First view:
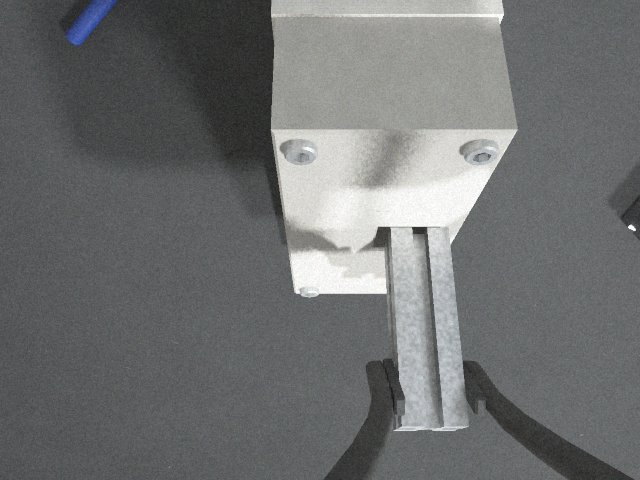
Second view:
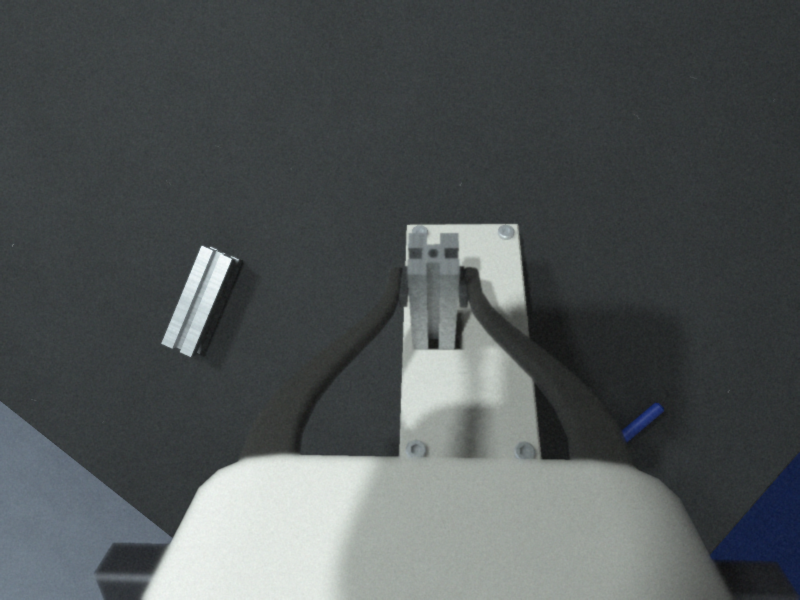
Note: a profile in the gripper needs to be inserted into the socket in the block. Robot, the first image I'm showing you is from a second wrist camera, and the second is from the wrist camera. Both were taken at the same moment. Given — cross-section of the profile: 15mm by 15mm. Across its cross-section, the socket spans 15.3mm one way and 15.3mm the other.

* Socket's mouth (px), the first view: (403, 239)
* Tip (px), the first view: (414, 238)
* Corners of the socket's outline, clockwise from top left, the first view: (378, 227), (437, 227), (426, 249), (372, 249)
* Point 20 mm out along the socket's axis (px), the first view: (408, 310)
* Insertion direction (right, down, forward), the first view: [0.00, -0.92, 0.39]
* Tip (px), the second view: (433, 331)
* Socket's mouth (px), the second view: (441, 329)
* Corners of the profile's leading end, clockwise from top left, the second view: (413, 313), (453, 313), (454, 349), (412, 349)
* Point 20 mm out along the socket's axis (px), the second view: (442, 301)
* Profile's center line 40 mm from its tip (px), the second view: (433, 270)
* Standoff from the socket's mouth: 0.1 mm
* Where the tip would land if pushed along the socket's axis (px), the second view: (433, 331)
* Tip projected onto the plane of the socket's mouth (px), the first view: (414, 238)
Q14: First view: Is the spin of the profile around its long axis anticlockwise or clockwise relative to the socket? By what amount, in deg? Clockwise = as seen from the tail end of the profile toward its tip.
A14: 0 deg
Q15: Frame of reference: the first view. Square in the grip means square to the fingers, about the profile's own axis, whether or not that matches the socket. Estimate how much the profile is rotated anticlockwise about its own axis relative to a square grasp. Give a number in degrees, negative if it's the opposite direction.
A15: 0
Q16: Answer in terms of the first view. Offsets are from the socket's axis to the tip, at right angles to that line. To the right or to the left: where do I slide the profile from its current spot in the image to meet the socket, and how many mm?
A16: To the left, 3.0 mm
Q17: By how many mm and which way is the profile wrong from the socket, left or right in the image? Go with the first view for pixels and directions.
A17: 3.0 mm right
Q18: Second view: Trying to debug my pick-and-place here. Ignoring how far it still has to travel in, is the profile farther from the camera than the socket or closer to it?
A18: Closer
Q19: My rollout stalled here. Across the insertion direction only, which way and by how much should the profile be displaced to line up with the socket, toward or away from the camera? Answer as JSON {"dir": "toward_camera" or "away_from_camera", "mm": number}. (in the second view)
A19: {"dir": "away_from_camera", "mm": 0.8}
